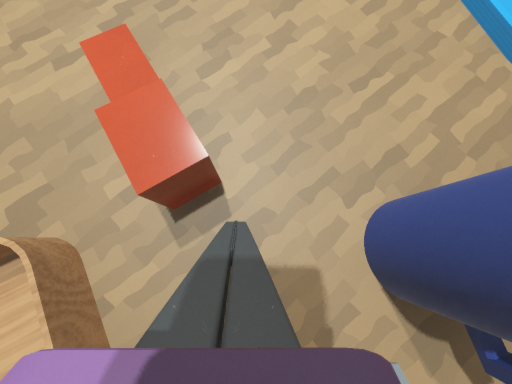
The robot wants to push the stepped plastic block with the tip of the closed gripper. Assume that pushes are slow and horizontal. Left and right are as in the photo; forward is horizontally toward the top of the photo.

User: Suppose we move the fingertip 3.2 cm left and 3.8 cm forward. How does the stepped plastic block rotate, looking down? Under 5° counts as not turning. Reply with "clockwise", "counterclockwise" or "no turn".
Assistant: no turn

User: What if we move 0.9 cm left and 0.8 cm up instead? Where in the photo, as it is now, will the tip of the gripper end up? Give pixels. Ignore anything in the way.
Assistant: [220, 226]

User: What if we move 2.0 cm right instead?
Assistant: [266, 227]
